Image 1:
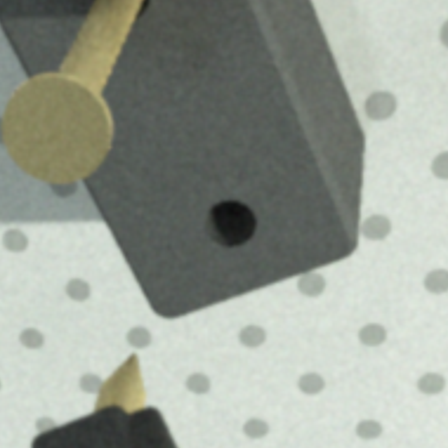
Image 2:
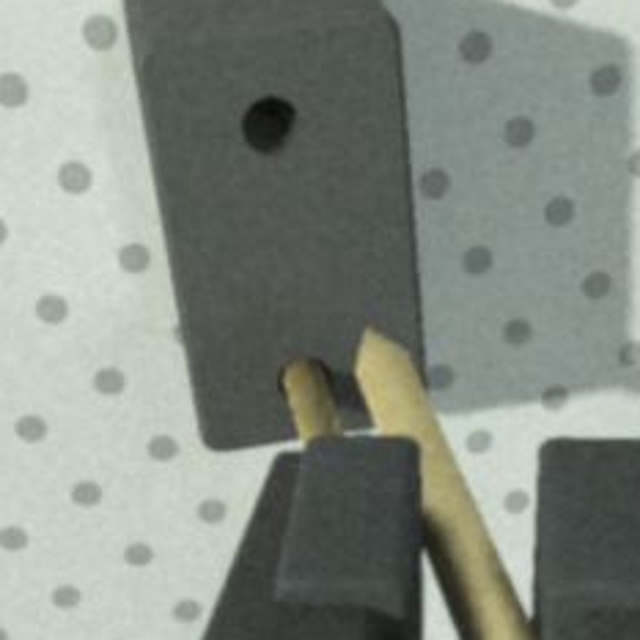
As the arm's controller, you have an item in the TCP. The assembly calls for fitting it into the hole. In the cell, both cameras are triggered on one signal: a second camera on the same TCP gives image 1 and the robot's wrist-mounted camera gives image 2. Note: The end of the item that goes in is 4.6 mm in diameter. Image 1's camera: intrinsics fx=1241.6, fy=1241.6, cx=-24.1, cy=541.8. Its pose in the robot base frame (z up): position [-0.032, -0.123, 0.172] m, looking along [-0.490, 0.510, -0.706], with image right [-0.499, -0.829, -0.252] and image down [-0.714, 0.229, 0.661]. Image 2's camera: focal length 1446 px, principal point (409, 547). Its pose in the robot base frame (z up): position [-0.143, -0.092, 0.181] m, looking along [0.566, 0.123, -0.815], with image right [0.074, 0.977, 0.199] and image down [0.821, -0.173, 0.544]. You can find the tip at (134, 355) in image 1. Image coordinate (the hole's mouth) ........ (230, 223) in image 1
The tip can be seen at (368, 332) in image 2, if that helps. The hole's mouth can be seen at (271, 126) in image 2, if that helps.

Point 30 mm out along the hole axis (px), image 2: (313, 229)
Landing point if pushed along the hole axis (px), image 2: (307, 186)
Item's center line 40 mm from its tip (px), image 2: (477, 592)
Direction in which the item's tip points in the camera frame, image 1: [0.25, -0.66, 0.71]
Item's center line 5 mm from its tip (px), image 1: (125, 383)
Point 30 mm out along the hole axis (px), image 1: (200, 358)
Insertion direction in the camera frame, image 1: [0.25, -0.66, 0.71]
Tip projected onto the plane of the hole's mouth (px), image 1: (184, 184)
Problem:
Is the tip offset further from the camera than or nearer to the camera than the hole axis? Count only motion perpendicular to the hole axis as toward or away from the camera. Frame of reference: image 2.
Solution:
Further
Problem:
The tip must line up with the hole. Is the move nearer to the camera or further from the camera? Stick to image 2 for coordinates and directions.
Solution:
Nearer
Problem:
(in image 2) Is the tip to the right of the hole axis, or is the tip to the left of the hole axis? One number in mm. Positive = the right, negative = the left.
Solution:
1.1
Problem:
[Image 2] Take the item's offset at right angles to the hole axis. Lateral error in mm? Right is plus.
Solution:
1.1 mm
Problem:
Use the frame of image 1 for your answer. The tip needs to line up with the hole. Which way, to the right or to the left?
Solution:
Right
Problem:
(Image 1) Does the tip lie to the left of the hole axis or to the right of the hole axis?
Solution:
Left
